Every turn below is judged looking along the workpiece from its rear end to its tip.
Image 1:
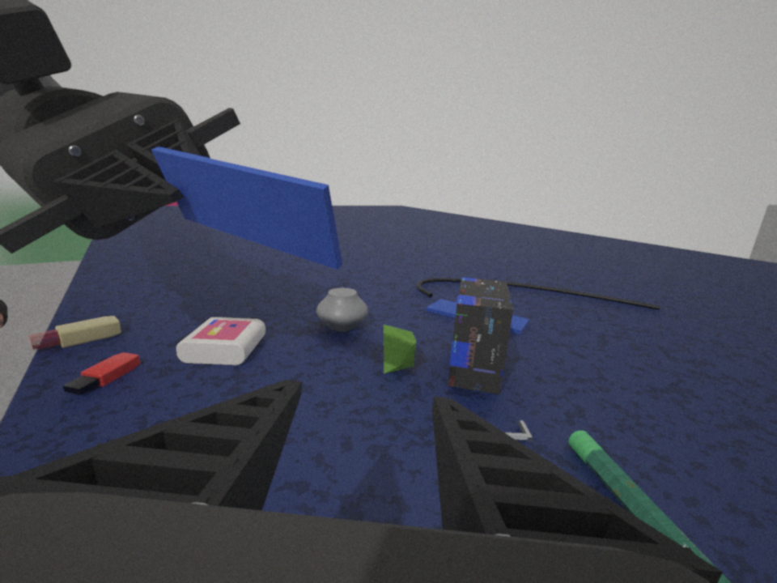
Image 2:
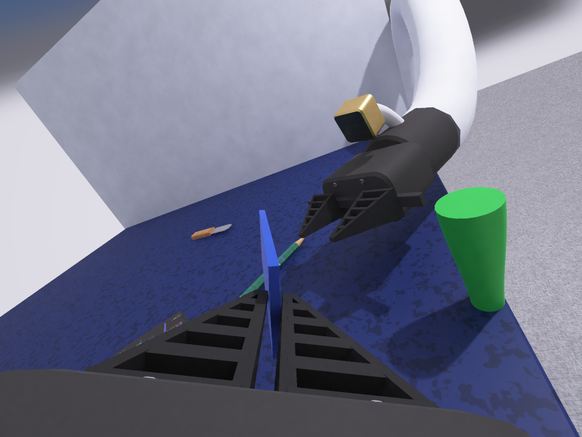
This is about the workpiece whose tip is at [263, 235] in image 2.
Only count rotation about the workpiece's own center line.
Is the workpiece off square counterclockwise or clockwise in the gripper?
counterclockwise
